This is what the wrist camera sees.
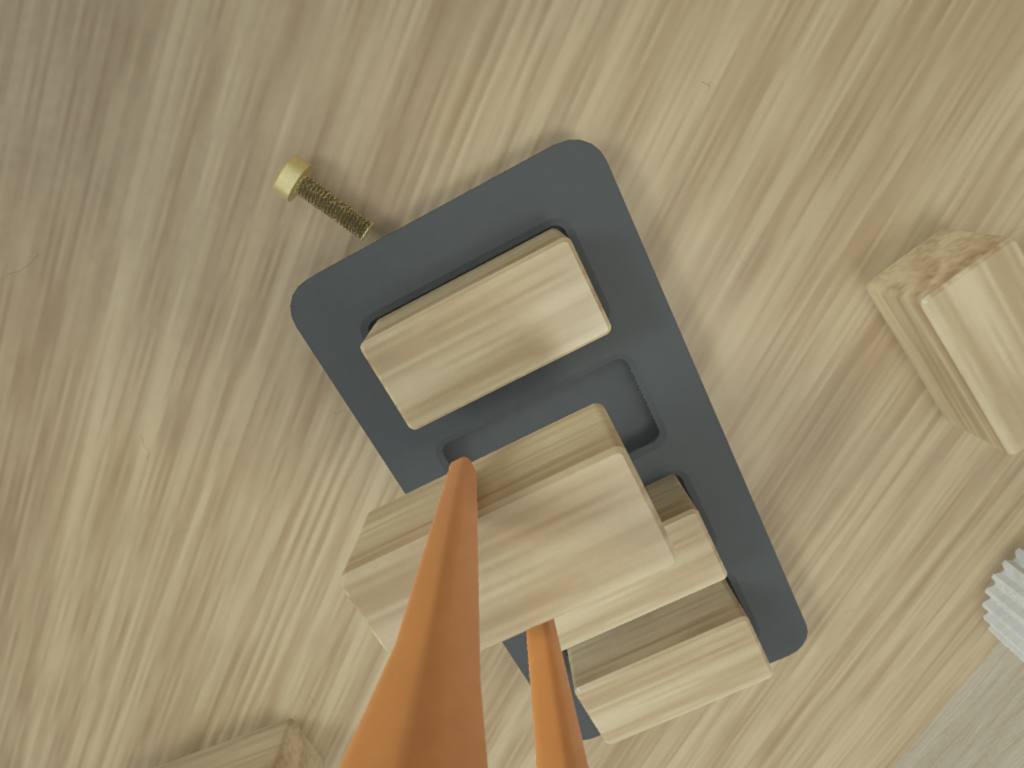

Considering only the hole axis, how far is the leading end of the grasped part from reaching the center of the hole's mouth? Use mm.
45.5 mm
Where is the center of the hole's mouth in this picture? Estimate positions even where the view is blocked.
[551, 443]
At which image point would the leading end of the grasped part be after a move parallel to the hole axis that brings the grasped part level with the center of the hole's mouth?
[501, 426]
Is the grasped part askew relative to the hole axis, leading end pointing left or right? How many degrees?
Right, 1°
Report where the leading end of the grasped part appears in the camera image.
[507, 506]
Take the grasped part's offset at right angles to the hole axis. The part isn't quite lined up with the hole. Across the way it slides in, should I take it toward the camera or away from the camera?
away
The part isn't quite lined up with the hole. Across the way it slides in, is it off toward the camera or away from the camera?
toward
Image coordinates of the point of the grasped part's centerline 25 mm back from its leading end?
[508, 569]
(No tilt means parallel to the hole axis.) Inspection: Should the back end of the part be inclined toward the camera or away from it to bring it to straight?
The back end should be inclined 3° away from the camera.
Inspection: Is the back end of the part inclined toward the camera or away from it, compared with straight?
The back end is inclined 3° toward the camera.
